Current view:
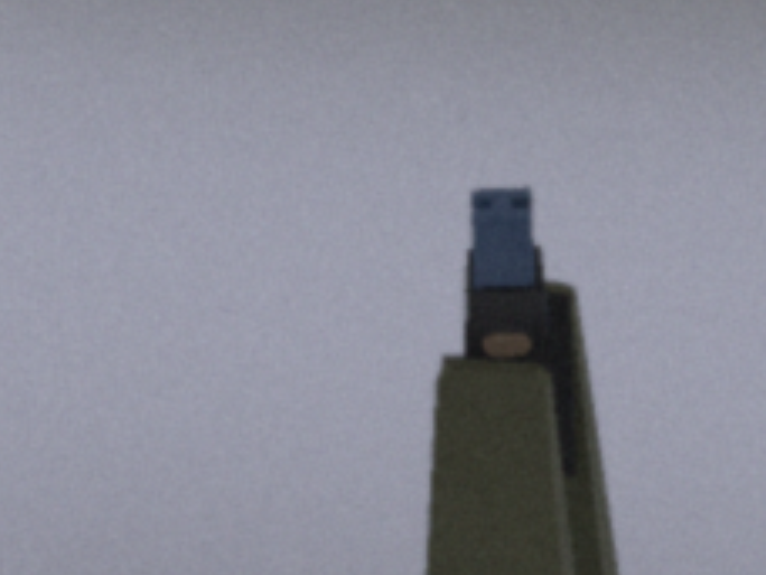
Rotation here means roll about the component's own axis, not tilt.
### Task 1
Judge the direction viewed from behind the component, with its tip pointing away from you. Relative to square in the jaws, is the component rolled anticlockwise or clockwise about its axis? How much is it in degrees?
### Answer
clockwise, 11°

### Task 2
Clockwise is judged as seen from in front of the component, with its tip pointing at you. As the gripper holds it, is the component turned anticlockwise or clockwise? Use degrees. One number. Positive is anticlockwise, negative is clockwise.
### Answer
11

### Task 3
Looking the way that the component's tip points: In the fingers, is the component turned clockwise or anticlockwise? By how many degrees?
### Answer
clockwise, 11°
